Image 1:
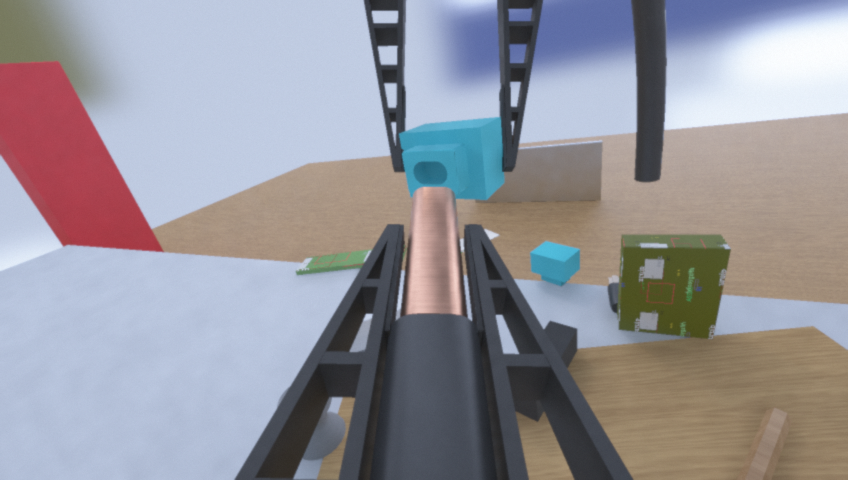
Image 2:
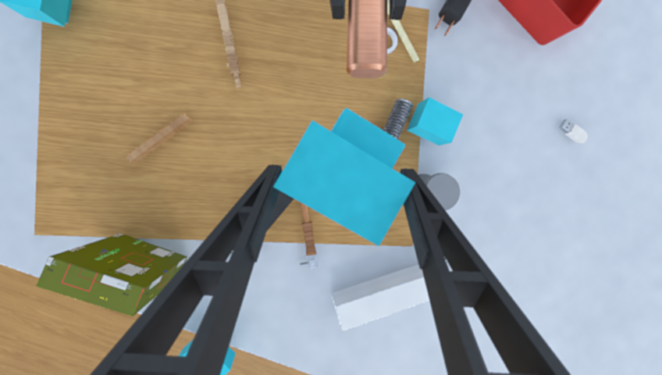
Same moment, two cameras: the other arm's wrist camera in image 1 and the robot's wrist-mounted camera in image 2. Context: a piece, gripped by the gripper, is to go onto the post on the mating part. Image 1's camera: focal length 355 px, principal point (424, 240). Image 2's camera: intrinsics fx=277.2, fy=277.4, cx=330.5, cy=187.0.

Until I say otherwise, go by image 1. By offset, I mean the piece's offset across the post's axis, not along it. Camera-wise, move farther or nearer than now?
Nearer

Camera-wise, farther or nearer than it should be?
Farther

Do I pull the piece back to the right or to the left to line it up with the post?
right

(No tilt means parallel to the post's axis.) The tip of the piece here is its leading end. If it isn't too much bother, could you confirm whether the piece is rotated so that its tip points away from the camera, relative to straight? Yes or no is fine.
No

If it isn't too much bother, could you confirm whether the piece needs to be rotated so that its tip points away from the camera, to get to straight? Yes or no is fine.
Yes

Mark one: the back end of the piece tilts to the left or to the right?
right

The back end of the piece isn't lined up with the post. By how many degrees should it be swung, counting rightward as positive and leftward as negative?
-28°
